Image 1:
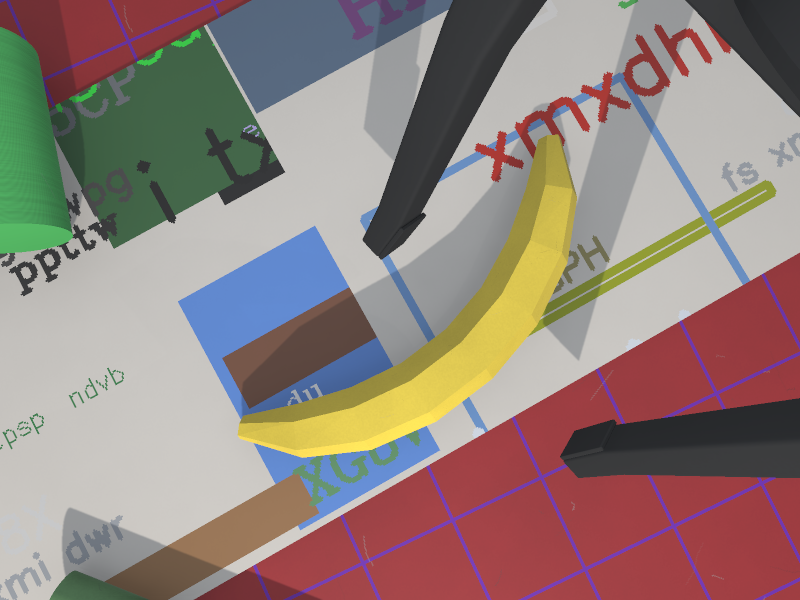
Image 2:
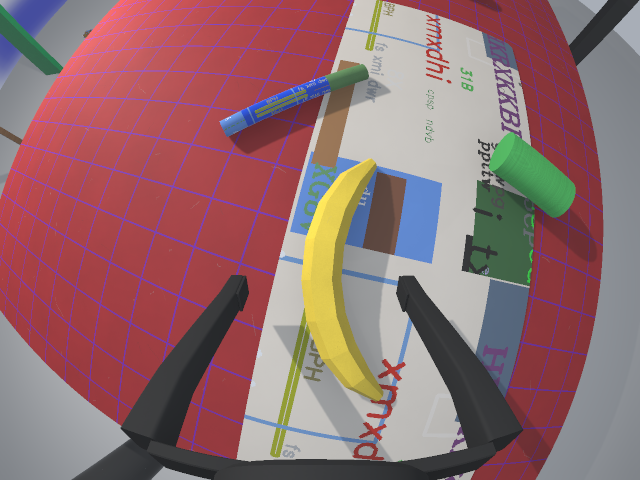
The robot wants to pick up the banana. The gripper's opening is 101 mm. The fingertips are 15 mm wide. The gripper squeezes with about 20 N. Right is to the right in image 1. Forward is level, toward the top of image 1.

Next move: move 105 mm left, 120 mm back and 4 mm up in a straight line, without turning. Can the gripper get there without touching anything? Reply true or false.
true
